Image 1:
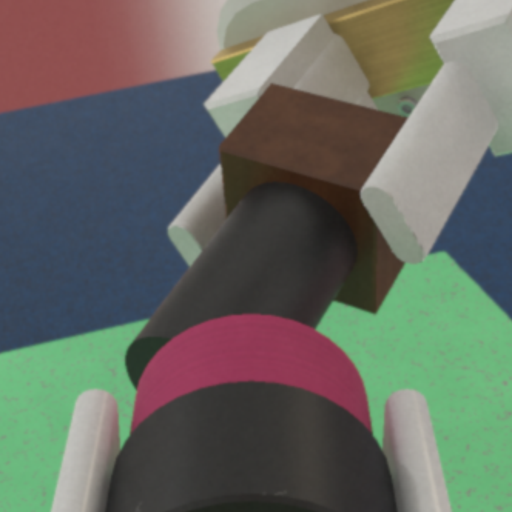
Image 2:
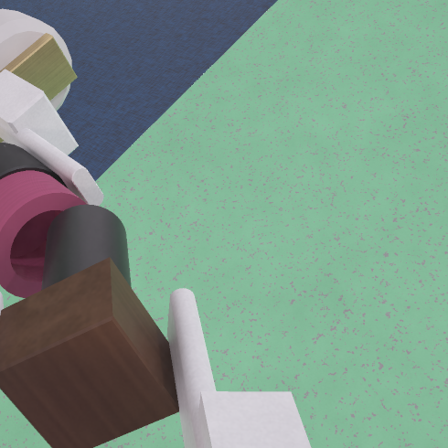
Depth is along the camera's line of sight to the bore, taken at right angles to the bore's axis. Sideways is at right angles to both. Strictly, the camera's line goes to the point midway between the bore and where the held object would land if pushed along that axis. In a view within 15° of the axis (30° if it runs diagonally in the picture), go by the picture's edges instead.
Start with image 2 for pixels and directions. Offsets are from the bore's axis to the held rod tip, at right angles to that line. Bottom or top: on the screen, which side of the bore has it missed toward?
top
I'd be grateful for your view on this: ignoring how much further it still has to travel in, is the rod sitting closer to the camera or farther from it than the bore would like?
farther
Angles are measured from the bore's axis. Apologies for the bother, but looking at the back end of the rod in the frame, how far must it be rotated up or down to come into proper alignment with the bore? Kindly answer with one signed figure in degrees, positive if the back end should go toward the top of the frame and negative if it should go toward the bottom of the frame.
+25°
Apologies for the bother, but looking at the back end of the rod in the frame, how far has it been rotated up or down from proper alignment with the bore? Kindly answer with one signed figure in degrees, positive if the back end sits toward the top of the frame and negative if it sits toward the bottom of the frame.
-25°
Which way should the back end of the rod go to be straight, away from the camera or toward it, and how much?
Away from the camera, 20 degrees.
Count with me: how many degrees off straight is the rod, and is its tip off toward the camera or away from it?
20 degrees, away from the camera.
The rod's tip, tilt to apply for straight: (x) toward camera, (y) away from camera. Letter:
x
